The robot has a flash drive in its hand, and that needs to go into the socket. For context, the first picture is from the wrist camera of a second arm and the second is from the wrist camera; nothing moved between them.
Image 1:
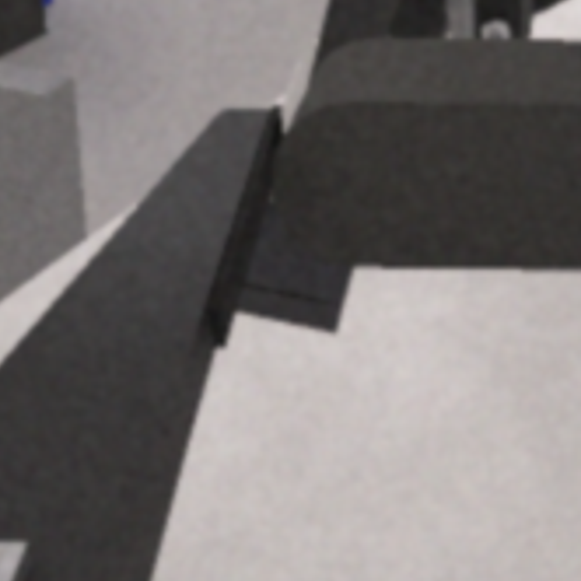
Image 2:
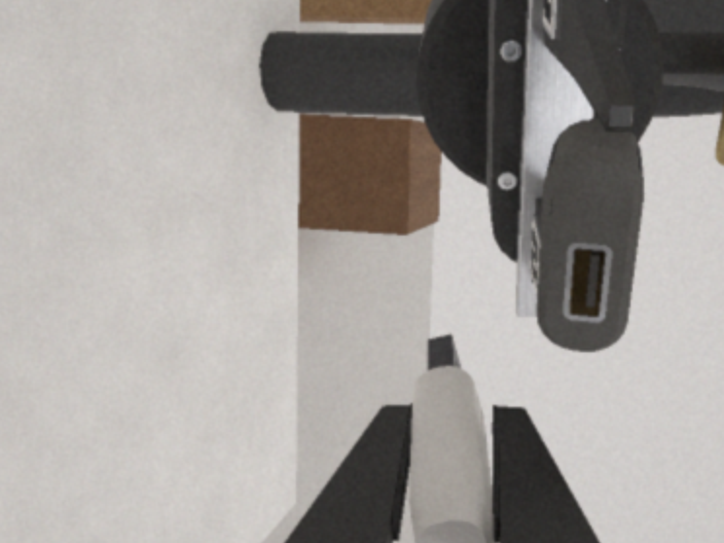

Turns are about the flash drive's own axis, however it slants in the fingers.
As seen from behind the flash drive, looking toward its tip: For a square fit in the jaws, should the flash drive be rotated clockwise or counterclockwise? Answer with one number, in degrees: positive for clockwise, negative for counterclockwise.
13
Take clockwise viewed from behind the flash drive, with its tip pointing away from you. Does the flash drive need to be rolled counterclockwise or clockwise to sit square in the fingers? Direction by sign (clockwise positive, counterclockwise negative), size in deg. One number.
13
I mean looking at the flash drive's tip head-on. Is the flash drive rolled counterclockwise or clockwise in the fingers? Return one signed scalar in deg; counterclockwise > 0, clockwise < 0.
-13
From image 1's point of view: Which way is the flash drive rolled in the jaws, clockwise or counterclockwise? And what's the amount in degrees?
Clockwise, 13°
